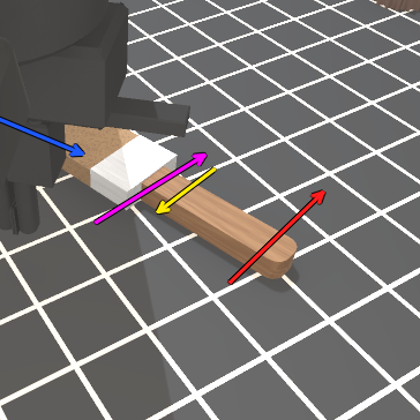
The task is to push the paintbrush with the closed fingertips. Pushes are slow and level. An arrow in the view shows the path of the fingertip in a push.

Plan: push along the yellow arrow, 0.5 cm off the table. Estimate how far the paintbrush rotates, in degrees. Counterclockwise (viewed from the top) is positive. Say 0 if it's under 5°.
-24
